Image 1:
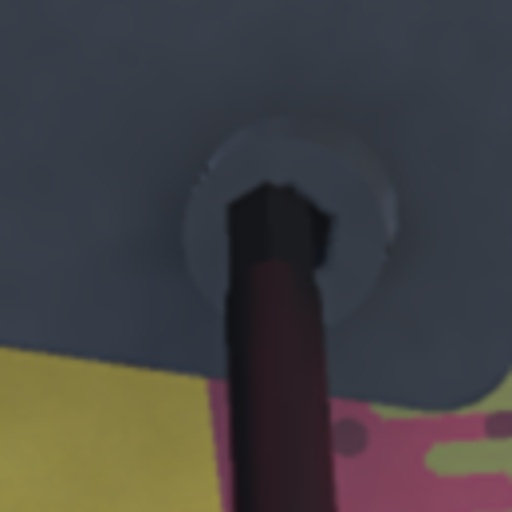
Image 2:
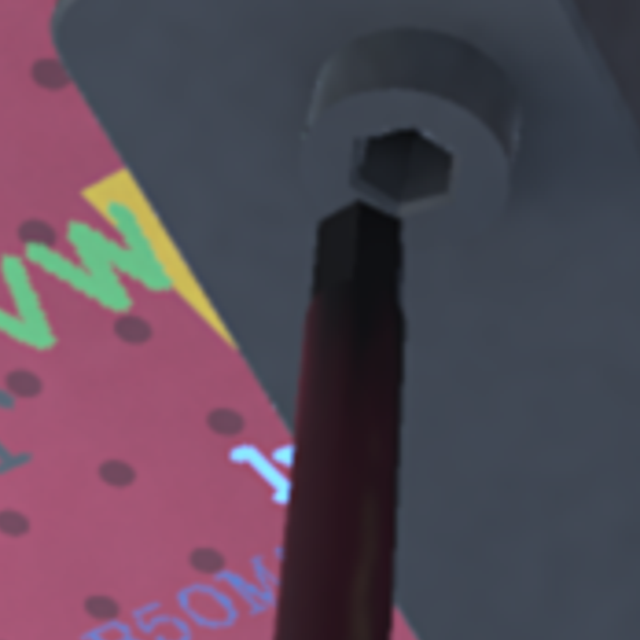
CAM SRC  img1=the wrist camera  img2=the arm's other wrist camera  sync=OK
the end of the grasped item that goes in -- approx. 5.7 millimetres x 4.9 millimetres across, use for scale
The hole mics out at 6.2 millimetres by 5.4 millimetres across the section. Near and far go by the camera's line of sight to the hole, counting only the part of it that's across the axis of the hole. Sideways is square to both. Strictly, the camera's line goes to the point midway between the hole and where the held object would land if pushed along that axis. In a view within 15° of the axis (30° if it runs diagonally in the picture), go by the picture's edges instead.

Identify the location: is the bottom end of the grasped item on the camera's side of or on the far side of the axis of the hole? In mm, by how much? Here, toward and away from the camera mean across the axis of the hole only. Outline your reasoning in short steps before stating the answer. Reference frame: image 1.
Image 1: leading end at (268, 219), hole at (283, 238)
Image 2: leading end at (361, 239), hole at (404, 171)
Let g be the gap along the axis, d the offset away from image 1's camera, and s the offset to the right in image 1
s ≈ -1.3 mm
In image 1 it looks -0.6 mm out along the axis: 0.31 g + 0.95 d + 0.01 s = -0.6
In image 2 it looks 4.4 mm out along the axis: 0.67 g - 0.2 d - 0.71 s = 4.4
Solving: g = 4.6 mm, d = -2.1 mm
Answer: camera's side, 2.1 mm
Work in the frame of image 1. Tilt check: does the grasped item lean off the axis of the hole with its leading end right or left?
left
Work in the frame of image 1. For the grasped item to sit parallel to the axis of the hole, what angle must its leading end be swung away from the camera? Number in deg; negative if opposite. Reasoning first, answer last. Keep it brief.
Leading end at (268, 219)
20 mm back along its center line: (277, 393)
If it were straight, that would be at (219, 319)
The difference has a component of 47.5 px away from the camera
At about 17.06 px/mm, that's 47.5 / 17.06 = 2.8 mm
Its rear end leans asin(2.8 / 20) = 8° that way, so its leading end points towards the camera
Answer: +8
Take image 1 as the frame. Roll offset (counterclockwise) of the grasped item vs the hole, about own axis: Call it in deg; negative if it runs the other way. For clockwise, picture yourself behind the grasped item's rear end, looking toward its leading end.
+9
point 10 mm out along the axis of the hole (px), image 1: (261, 285)
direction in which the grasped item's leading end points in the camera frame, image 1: [0.06, -0.62, 0.78]
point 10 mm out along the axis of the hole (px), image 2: (380, 288)
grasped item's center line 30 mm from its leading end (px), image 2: (340, 523)
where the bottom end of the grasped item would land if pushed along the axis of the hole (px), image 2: (372, 188)
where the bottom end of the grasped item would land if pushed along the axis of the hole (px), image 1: (278, 199)
